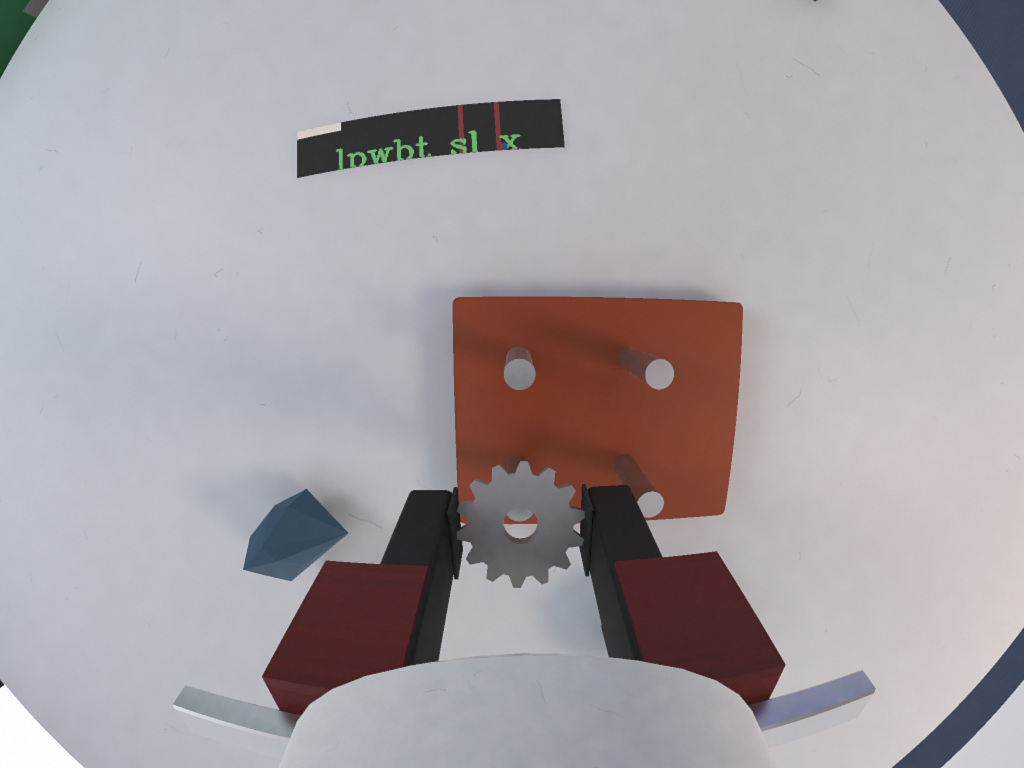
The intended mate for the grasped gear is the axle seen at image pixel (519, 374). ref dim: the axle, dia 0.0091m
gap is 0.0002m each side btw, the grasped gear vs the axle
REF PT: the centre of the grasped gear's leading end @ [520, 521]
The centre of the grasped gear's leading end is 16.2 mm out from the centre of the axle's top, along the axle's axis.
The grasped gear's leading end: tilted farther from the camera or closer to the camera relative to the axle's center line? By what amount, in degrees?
18 deg farther
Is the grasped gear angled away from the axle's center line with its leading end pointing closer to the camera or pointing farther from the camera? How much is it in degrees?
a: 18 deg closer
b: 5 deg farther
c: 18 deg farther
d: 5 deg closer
c
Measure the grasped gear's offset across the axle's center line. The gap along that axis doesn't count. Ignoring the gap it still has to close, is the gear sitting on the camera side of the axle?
No
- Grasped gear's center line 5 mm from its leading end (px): [520, 524]
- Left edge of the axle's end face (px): [503, 374]
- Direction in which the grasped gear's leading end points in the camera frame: [0.01, 0.15, 0.99]
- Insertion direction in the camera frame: [0.01, -0.17, 0.99]
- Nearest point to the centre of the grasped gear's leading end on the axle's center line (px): [520, 383]
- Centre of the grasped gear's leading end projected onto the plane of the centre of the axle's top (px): [519, 498]
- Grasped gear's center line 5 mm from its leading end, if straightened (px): [520, 529]
